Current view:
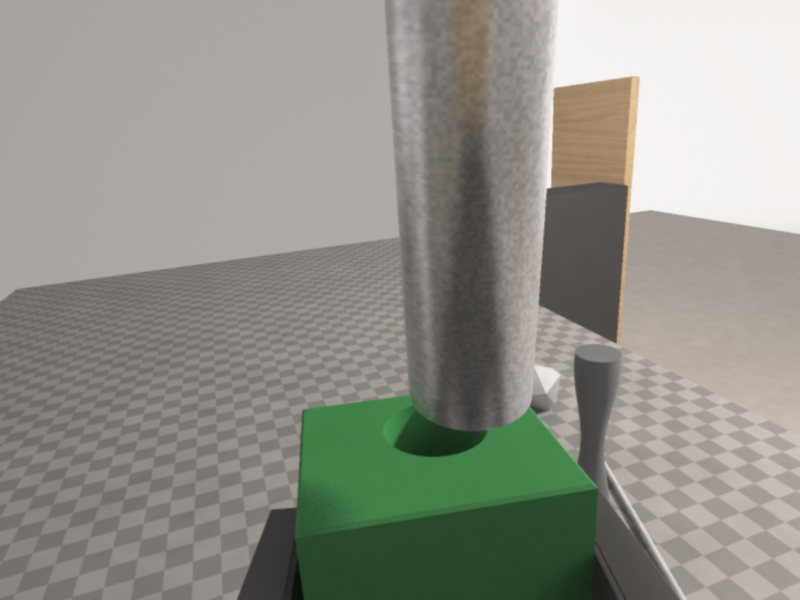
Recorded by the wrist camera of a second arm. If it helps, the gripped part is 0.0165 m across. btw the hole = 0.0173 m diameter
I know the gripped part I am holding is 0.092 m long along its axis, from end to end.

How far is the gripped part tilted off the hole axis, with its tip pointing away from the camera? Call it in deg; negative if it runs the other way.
10
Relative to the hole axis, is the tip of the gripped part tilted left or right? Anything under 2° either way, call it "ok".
ok
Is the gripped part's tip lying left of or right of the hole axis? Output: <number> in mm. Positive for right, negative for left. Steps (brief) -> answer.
Tip at (469, 389), hole at (435, 427)
Gap along the axis ≈ 12.6 mm
Pushed straight in, it lands at (472, 469)
Its miss has a component of 34.9 px right
Scale that way ≈ 6.52 px/mm
Offset = 34.9 / 6.52 = 5.4 mm
Final answer: 5.4
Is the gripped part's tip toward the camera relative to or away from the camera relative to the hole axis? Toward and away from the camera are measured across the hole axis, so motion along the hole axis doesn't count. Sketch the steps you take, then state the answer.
Tip at (469, 389), hole at (435, 427)
Gap along the axis ≈ 12.6 mm
Pushed straight in, it lands at (472, 469)
Its miss has a component of 43.4 px toward the camera
Scale that way ≈ 3.63 px/mm
Offset = 43.4 / 3.63 = 12.0 mm
Final answer: Toward
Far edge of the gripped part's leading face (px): (466, 356)
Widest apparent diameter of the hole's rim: 105 px
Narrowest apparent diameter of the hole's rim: 54 px
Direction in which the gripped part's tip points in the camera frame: [0.06, 0.89, 0.45]
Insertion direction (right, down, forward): [0.07, 0.96, 0.28]
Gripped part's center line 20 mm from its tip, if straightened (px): (464, 244)
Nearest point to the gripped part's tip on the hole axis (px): (431, 356)
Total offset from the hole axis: 13.1 mm
